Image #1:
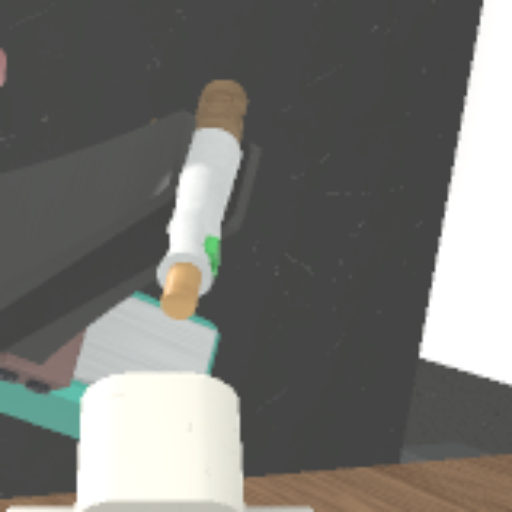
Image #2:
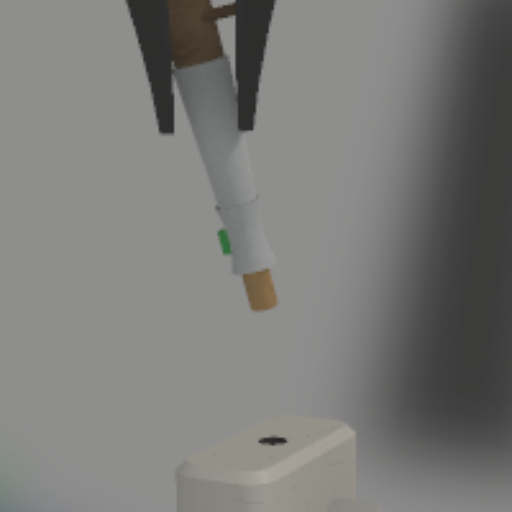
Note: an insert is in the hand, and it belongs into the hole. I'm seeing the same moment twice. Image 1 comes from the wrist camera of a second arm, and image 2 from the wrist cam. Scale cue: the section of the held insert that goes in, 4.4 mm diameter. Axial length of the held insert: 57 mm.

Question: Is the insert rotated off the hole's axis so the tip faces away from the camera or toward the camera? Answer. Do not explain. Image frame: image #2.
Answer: away

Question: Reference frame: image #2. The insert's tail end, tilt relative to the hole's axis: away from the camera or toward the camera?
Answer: toward
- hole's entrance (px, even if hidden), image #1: x=155, y=459
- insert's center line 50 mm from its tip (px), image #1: x=219, y=120

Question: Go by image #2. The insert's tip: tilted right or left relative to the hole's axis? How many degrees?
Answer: right, 13°
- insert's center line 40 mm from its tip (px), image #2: x=198, y=57
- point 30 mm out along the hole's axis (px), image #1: x=156, y=266
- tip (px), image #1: x=178, y=306
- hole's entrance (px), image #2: x=273, y=440
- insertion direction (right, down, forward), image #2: [0.02, 0.99, 0.11]
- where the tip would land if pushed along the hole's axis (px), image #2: x=266, y=434
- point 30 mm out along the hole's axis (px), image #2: x=270, y=249
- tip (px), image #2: x=264, y=306
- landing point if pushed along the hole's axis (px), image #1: x=179, y=445

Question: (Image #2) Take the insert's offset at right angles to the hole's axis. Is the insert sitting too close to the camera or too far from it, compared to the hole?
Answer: Too far

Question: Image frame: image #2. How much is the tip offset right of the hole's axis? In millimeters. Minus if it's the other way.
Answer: -1.0

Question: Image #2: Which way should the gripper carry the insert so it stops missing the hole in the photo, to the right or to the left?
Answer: It should carry it to the right.
